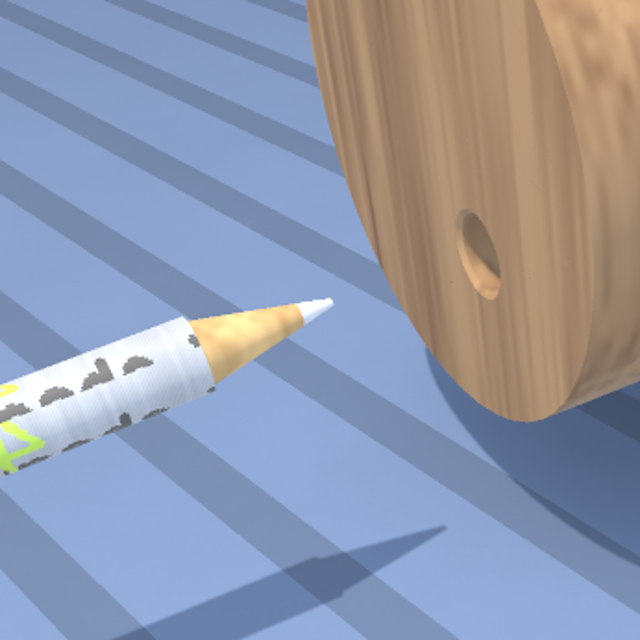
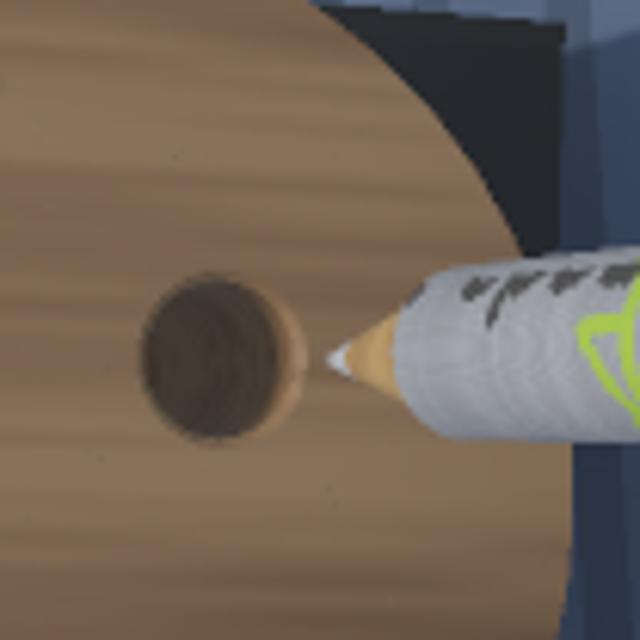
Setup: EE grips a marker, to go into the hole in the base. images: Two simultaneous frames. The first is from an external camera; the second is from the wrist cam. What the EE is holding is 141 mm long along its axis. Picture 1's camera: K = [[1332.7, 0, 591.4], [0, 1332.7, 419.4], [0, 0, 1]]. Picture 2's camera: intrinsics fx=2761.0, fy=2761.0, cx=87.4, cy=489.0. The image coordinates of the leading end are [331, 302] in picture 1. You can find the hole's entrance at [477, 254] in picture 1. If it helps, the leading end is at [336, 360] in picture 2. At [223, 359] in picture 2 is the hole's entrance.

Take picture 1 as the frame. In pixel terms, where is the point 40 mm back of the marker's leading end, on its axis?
[67, 405]
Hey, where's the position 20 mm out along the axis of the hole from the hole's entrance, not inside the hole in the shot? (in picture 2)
[310, 351]
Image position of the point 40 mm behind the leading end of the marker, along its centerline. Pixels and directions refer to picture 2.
[620, 345]
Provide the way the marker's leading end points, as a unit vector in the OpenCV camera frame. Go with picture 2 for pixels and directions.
[-0.34, -0.02, 0.94]
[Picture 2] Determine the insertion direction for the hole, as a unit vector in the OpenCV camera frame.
[-0.28, -0.01, 0.96]
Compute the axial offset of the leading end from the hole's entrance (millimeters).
24 mm
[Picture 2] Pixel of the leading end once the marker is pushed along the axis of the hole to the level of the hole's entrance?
[226, 369]
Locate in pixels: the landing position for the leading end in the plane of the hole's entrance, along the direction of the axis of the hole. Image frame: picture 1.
[475, 254]
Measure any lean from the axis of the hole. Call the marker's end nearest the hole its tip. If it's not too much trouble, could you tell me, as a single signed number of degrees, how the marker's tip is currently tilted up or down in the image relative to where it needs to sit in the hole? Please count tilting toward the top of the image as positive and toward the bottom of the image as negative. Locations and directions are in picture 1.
+3°
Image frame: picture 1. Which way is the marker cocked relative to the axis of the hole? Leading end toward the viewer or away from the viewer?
toward
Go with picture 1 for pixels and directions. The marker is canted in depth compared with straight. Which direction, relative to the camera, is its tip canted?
Toward the camera
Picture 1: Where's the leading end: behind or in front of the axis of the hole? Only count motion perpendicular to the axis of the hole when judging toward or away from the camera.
behind
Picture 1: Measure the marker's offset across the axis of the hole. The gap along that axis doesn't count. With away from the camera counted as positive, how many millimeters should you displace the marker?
-1 mm
